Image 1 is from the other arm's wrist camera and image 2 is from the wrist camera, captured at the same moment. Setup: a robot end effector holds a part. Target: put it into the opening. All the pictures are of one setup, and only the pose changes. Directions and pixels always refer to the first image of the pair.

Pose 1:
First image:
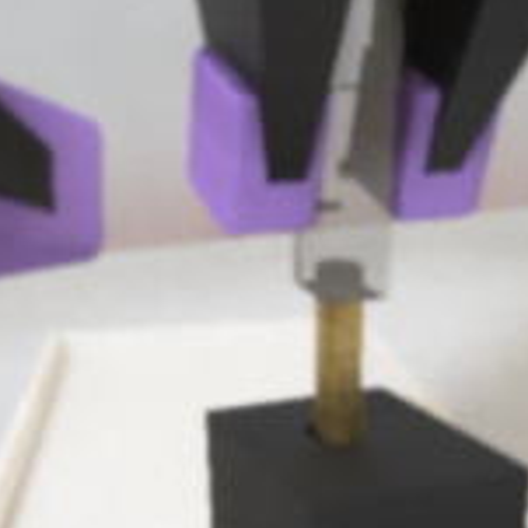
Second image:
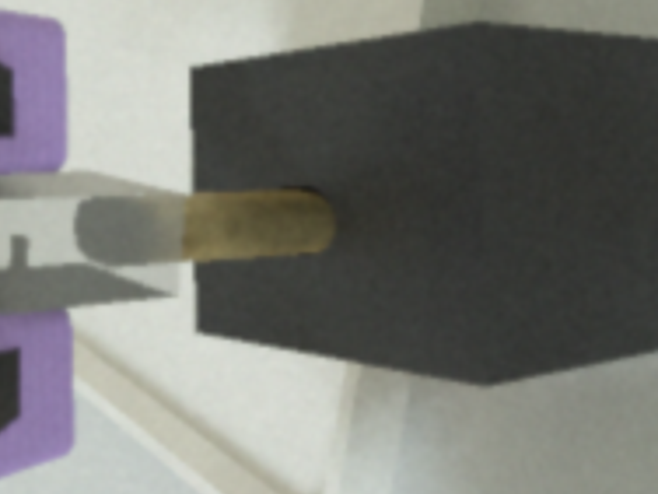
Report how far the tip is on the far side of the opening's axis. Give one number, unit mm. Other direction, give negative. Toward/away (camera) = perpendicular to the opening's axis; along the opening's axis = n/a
-1.2
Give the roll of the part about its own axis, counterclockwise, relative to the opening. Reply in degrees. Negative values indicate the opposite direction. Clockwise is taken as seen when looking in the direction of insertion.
-8
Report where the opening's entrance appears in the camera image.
[333, 432]

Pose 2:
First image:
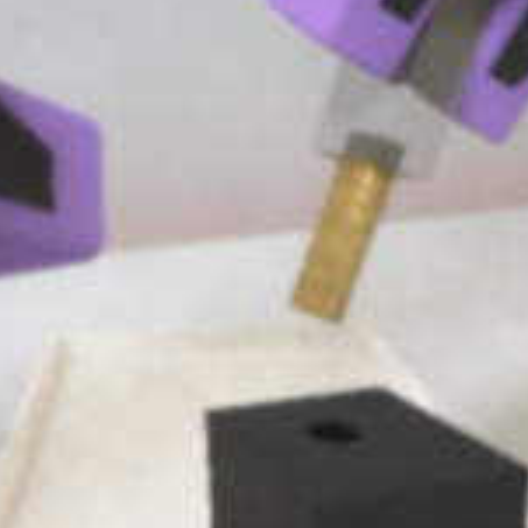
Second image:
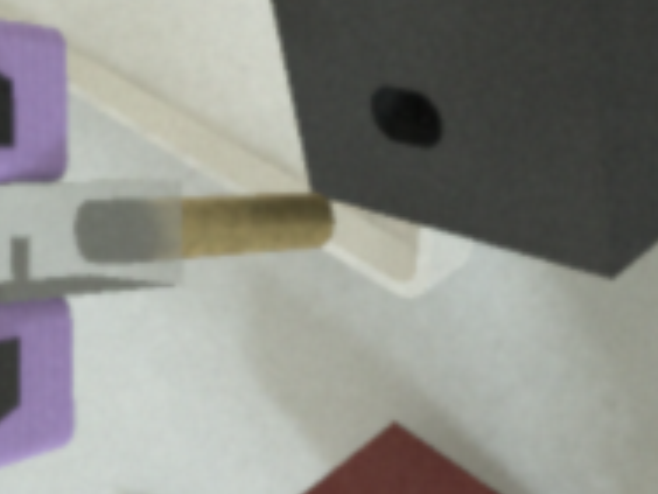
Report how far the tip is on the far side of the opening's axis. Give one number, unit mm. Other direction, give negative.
-2.5
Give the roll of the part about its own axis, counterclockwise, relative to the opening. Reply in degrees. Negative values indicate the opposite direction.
+11
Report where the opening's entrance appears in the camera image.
[333, 432]
